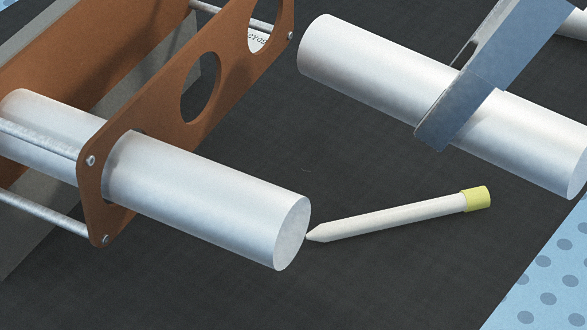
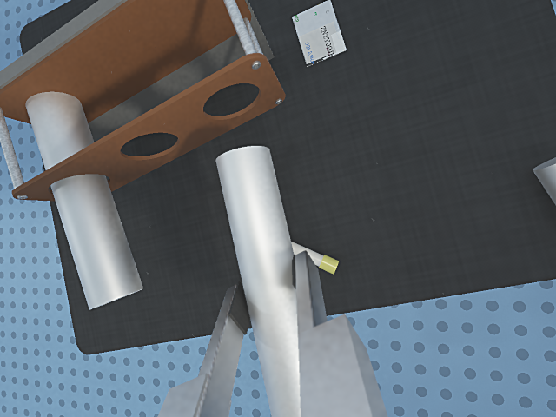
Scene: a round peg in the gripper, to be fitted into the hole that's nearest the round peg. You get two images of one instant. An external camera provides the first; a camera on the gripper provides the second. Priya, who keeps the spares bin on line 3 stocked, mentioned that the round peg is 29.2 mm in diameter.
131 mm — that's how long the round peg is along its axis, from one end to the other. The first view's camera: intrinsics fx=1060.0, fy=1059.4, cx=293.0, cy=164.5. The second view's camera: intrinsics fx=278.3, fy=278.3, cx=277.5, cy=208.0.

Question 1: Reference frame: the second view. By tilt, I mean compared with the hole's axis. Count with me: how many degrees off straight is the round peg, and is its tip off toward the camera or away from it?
2 degrees, toward the camera.
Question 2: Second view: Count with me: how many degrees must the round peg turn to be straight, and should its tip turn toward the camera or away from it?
2 degrees, away from the camera.
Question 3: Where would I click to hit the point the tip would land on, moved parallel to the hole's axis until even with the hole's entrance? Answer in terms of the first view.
(259,26)
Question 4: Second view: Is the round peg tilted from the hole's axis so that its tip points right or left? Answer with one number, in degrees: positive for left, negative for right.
-9
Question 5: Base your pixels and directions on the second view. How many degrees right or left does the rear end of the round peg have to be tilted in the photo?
9° right.
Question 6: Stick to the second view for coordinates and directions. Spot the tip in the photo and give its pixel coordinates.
(243,156)
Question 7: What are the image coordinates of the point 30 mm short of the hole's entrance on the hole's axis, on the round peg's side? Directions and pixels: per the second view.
(252,152)
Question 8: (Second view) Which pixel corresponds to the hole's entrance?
(232,103)
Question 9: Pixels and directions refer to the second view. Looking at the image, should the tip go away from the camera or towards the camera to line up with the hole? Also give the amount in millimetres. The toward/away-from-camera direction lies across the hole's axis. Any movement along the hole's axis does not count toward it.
Towards, 1.2 mm
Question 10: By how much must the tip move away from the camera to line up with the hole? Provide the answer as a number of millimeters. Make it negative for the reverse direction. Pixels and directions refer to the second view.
-1.2
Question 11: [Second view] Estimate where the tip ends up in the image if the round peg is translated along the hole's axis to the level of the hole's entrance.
(223,107)
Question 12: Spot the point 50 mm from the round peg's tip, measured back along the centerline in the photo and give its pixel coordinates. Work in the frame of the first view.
(410,87)
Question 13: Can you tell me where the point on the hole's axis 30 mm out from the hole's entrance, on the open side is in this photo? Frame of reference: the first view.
(323,39)
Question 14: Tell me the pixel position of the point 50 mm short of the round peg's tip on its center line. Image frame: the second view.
(263,247)
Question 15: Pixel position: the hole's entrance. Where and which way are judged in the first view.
(265,20)
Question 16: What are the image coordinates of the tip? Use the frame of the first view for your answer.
(316,44)
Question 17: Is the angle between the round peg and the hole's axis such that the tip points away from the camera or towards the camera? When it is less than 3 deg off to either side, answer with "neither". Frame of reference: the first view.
Away
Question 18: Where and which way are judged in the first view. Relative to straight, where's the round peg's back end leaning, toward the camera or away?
It's leaning toward the camera.
